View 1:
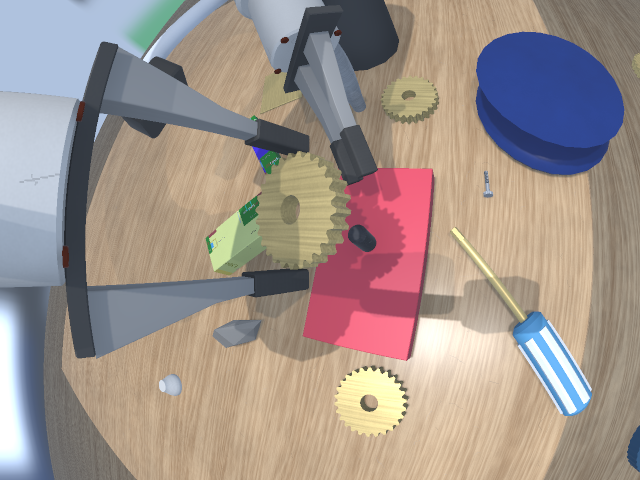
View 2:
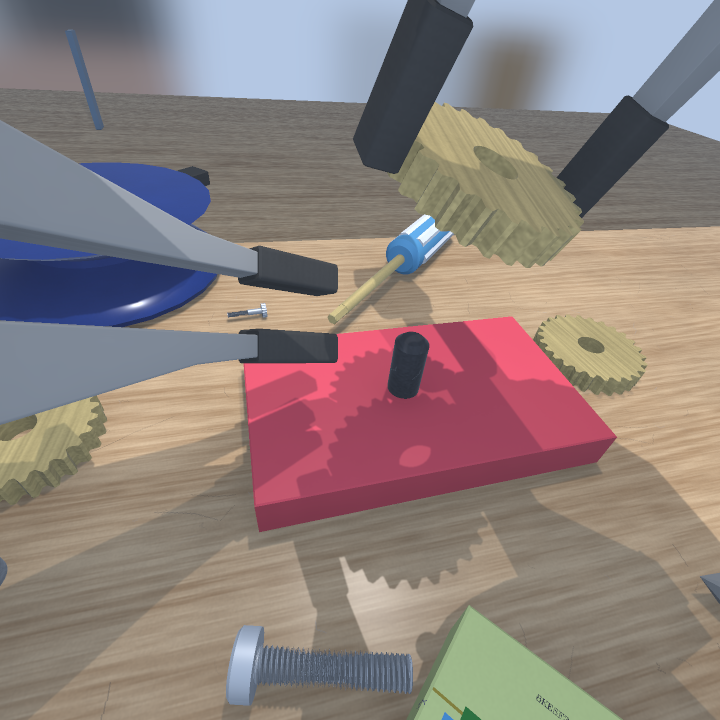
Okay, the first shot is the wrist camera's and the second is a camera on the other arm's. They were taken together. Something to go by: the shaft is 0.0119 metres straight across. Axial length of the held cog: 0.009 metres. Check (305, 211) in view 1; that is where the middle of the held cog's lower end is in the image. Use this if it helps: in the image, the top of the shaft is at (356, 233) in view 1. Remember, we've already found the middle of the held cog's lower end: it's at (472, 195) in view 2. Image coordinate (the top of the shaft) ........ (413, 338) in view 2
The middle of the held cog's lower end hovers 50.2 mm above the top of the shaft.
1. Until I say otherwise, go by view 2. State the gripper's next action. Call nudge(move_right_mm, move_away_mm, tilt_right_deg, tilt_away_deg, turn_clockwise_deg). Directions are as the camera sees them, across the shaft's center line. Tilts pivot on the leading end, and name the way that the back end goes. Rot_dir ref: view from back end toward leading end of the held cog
nudge(-7.2, 2.2, -21, 5, 0)
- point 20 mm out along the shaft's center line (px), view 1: (343, 222)
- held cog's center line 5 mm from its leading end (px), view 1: (297, 210)
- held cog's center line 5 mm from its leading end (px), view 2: (485, 178)
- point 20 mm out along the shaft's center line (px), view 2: (423, 288)
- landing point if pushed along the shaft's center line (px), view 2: (433, 347)
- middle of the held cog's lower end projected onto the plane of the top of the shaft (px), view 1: (346, 240)
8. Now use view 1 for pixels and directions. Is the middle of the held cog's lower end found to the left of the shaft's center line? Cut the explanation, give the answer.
yes
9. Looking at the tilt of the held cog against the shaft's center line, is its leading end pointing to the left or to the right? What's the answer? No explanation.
right
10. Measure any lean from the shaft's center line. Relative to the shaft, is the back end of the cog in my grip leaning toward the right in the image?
No
